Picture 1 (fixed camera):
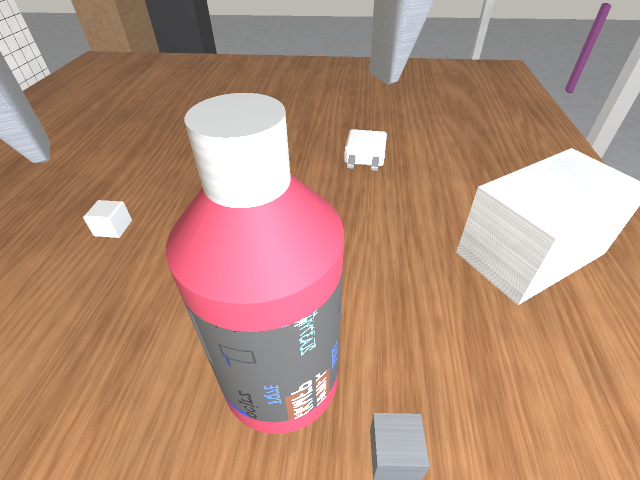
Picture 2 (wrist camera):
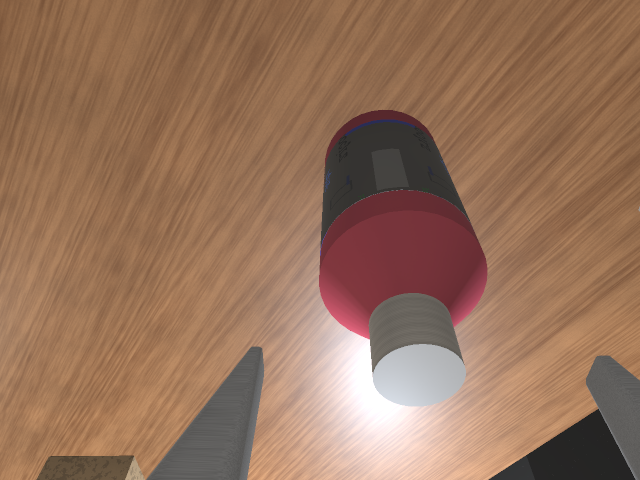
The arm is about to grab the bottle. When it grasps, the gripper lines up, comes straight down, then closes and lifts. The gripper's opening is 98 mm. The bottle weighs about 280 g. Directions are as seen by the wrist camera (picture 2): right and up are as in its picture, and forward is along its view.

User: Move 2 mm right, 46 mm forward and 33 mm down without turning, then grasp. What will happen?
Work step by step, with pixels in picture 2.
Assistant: Open fingertips: (280, 415) and (529, 422)
Their height above the table: 132 mm
Way in: clear.
Between the pads: nothing. They close 28 mm to the side of it.
Answer: The fingers miss it, and close on air.
